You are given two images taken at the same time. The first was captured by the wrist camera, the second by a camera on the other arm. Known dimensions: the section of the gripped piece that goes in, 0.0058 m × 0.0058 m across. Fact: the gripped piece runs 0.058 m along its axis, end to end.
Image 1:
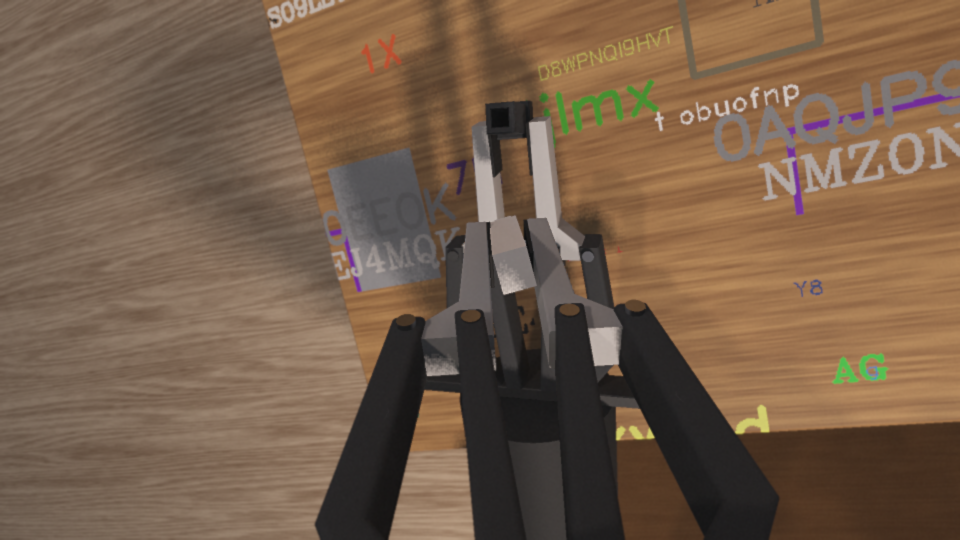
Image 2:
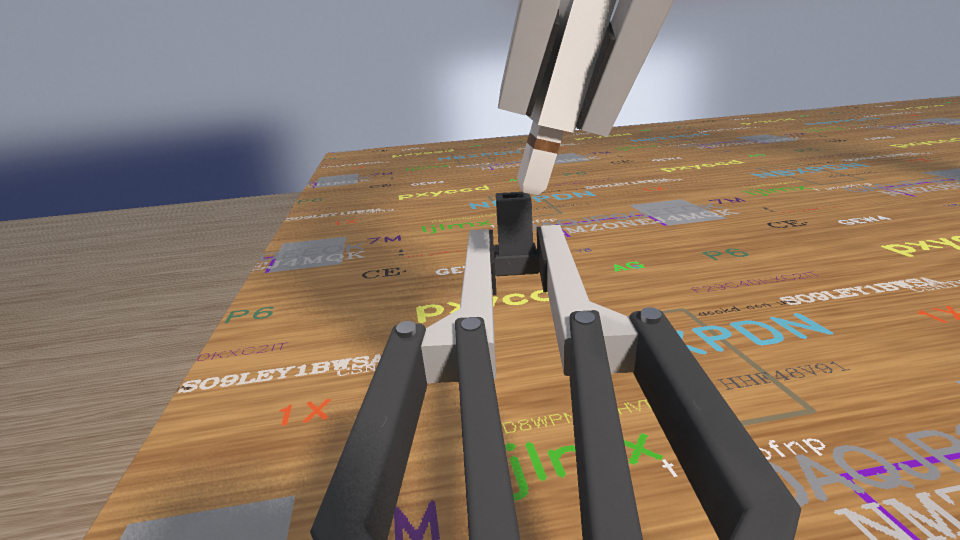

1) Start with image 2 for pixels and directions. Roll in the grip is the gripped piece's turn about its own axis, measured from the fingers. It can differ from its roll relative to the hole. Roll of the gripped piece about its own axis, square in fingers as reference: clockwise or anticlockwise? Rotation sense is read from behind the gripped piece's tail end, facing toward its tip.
Anticlockwise
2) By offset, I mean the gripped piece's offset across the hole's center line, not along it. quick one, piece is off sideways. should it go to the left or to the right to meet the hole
to the left
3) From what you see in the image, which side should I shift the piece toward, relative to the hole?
The left
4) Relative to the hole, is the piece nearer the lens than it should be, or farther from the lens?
Nearer
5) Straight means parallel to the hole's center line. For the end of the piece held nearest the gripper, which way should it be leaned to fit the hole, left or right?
left
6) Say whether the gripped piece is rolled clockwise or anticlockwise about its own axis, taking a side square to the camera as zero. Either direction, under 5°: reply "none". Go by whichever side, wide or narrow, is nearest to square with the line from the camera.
Anticlockwise
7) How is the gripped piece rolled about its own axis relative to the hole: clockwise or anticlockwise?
Anticlockwise
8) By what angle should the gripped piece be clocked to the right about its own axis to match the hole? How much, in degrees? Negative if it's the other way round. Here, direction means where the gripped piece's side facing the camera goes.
-12
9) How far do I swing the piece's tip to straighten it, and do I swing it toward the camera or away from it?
4°, toward the camera
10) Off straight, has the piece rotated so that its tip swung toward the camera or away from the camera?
Away from the camera
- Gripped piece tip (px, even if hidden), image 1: [504, 224]
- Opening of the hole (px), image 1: [499, 117]
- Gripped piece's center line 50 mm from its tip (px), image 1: [512, 262]
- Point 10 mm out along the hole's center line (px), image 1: [491, 116]
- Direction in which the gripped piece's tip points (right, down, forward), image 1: [0.00, -0.28, 0.96]
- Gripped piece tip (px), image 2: [528, 191]
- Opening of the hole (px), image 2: [512, 195]
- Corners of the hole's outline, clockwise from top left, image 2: [502, 193], [522, 192], [523, 197], [503, 198]
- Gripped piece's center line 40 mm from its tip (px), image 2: [581, 12]
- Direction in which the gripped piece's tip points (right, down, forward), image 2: [-0.24, 0.88, 0.41]
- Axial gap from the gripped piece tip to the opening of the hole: 0.0090 m
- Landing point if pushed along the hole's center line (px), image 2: [530, 227]
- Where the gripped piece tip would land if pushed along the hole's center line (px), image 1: [510, 221]
